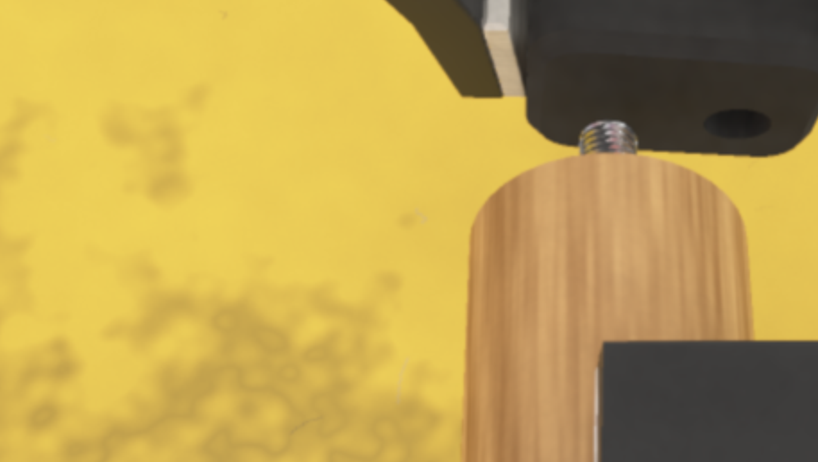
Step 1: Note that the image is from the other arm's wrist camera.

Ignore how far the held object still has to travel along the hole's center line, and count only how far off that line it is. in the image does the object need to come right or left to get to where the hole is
right
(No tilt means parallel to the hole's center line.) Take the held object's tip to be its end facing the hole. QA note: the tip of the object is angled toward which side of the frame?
Left
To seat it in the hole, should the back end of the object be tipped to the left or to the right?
left
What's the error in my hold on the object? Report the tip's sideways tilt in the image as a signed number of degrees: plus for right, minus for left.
-2.4°
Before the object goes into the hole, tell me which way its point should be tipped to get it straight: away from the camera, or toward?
Toward
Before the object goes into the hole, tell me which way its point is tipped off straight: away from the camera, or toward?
Away
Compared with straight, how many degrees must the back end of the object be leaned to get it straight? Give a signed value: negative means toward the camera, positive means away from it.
+19.9°
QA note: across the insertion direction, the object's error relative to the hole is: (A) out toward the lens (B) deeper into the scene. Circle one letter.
A
